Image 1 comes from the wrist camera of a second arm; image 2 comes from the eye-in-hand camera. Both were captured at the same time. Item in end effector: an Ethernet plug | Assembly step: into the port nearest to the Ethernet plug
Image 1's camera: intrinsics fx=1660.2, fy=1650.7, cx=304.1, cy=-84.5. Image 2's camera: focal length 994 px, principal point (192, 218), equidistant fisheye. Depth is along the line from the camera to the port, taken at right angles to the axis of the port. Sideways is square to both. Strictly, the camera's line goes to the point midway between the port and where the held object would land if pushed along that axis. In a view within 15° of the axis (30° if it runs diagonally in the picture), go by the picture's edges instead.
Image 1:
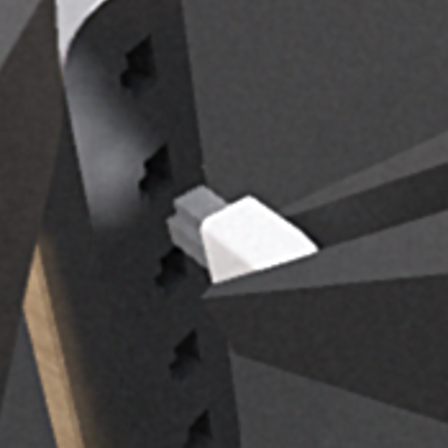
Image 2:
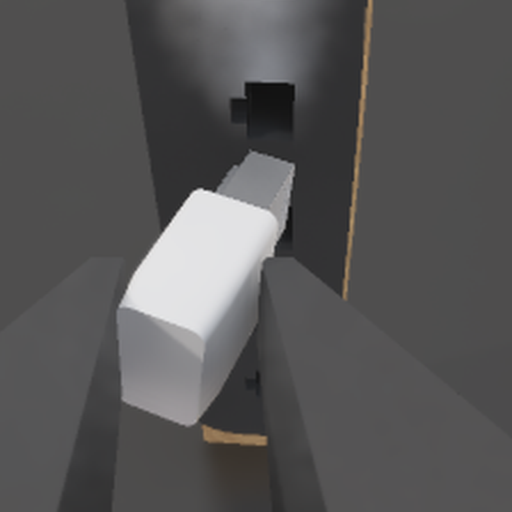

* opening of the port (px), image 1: (158, 173)
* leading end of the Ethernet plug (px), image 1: (193, 217)
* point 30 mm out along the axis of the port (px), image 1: (281, 239)
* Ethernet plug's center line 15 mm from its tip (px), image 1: (234, 248)
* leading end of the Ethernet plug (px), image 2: (268, 189)
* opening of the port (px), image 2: (269, 112)
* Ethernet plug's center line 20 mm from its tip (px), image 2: (215, 275)
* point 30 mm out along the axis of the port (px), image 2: (253, 290)
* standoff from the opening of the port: 7.6 mm
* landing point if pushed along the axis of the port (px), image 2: (272, 149)
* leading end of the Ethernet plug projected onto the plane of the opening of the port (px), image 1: (164, 201)
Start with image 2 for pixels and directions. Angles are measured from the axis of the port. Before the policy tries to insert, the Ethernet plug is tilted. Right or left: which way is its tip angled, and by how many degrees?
Right, 17 degrees
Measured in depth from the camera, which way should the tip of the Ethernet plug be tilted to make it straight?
Toward the camera
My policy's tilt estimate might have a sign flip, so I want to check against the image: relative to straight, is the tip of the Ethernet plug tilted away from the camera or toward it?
The tip is tilted away from the camera.
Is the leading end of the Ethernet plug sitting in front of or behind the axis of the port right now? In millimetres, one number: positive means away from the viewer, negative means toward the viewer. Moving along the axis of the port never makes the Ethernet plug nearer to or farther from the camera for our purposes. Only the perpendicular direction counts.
7.8
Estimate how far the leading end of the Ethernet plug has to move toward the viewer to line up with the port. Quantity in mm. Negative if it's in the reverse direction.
7.8
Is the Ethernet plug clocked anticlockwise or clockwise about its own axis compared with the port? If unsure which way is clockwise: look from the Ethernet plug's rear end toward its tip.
clockwise
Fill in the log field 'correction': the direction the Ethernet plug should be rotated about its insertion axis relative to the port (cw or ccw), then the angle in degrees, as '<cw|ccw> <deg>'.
ccw 4
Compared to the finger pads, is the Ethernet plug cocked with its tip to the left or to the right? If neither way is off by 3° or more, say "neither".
right
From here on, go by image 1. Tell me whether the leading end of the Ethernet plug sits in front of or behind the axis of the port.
behind
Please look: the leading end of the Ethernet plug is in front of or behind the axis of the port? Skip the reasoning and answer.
behind
